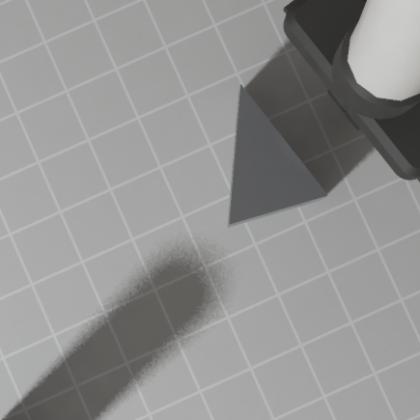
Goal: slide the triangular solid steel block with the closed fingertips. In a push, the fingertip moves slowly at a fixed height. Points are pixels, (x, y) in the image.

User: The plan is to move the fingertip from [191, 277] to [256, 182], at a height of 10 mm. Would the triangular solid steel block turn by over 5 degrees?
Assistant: No

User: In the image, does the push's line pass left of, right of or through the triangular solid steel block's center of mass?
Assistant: Through it

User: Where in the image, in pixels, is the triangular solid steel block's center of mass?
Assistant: [264, 170]

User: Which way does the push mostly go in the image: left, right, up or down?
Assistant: up
